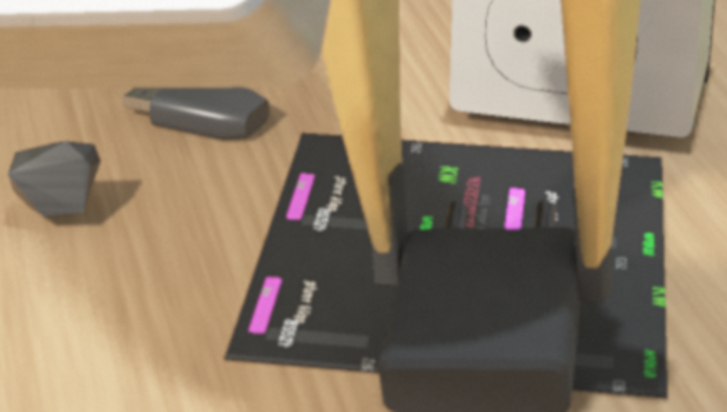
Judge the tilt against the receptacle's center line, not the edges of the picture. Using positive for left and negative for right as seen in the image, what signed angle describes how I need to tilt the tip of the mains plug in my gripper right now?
-7°
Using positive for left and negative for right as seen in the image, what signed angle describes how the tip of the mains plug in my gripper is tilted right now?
7°
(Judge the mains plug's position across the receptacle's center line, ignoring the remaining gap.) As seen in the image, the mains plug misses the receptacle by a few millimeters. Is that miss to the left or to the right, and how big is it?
To the right, 2.5 mm
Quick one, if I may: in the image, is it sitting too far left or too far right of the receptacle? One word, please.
right
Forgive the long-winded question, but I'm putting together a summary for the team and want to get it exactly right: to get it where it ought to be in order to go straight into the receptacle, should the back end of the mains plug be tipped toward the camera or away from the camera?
Toward
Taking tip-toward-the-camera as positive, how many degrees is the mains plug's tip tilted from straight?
4 degrees
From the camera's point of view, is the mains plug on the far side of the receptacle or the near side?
The far side
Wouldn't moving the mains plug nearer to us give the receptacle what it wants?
Yes
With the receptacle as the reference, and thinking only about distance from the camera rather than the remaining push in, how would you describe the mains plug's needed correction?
Closer to the camera
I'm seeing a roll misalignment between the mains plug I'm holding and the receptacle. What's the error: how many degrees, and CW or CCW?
6° CCW
